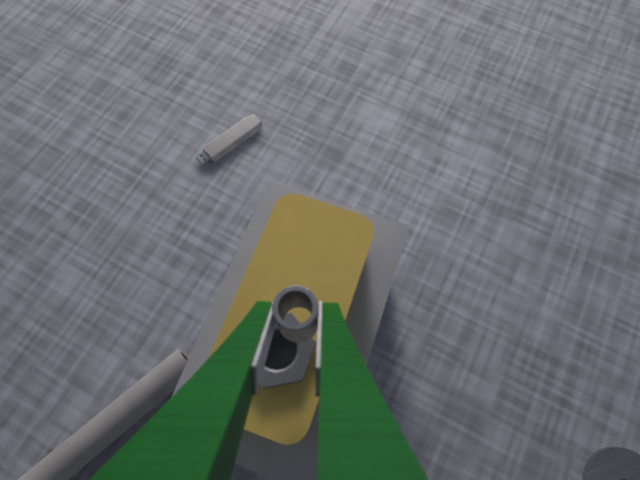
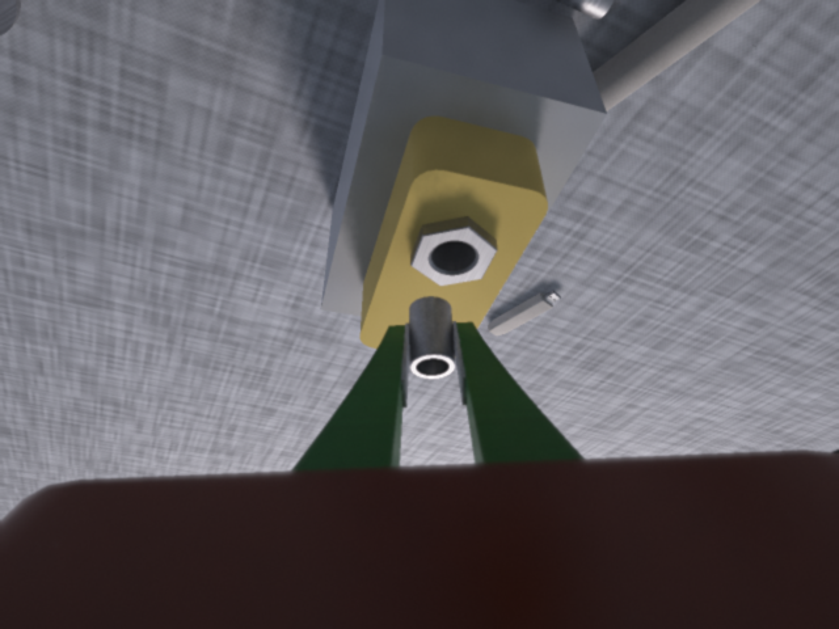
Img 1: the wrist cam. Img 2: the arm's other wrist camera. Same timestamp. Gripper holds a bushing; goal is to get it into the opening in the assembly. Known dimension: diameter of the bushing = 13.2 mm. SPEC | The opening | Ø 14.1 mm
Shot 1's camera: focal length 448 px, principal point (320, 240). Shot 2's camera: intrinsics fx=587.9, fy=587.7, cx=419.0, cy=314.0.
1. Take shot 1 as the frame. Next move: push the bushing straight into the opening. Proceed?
Not yet. Shift the bushing 8.0 mm left and 6.6 mm down in the image. Then guide it straight in.
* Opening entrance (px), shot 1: (276, 348)
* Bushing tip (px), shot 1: (298, 322)
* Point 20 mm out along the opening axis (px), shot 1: (271, 340)
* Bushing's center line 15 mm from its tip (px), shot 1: (296, 311)
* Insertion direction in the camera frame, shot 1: [-0.01, 0.36, 0.93]
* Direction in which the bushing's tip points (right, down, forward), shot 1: [0.00, 0.37, 0.93]
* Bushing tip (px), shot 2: (430, 309)
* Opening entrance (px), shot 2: (453, 258)
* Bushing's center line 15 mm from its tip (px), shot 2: (431, 350)
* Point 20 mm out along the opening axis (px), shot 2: (456, 308)
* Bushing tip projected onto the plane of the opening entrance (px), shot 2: (429, 273)
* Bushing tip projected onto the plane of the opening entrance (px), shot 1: (300, 330)
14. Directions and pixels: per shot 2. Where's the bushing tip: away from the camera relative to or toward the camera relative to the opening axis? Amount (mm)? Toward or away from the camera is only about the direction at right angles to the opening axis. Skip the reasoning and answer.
6.6 mm away
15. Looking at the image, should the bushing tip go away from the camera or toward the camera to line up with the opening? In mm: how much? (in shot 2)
6.6 mm toward
